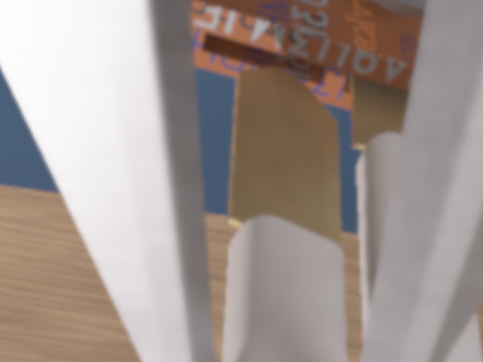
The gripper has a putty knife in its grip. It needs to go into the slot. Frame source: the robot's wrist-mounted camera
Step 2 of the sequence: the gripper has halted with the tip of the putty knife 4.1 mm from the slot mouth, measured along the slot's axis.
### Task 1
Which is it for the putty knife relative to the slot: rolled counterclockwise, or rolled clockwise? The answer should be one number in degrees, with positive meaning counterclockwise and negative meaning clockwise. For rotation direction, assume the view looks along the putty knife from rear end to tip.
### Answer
-13
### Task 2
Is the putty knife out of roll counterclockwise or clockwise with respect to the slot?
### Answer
clockwise
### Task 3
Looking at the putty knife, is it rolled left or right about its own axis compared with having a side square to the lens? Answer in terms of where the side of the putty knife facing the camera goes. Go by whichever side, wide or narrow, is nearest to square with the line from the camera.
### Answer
right
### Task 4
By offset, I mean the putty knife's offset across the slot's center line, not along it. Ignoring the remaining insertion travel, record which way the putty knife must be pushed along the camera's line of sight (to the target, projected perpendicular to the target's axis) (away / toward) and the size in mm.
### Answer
Toward, 0.9 mm
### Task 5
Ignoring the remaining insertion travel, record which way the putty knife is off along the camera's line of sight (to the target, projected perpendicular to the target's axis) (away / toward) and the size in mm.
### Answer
Away, 0.9 mm
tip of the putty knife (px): (289, 75)
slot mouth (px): (265, 59)
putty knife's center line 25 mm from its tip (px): (287, 153)
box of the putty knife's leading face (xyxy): [273, 66, 304, 84]
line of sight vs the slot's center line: 36°
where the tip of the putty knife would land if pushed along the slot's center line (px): (289, 63)
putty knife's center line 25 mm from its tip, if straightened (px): (287, 153)
